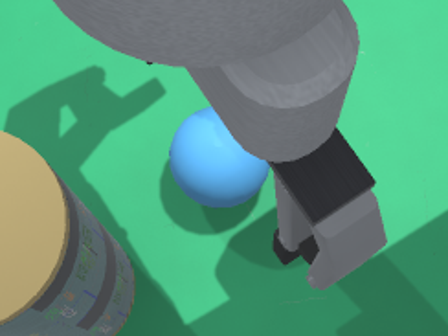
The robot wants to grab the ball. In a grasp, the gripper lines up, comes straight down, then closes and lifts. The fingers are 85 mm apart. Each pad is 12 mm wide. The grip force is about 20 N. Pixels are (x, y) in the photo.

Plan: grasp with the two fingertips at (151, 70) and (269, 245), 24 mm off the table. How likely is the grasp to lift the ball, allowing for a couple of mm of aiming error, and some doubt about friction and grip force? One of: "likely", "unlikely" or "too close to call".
too close to call
